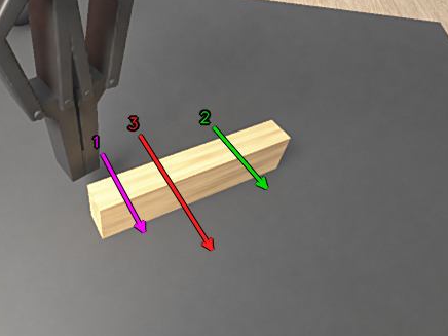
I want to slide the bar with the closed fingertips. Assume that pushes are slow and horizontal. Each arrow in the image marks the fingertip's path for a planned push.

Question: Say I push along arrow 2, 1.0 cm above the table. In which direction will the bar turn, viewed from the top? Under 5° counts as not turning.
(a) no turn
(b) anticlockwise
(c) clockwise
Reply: c
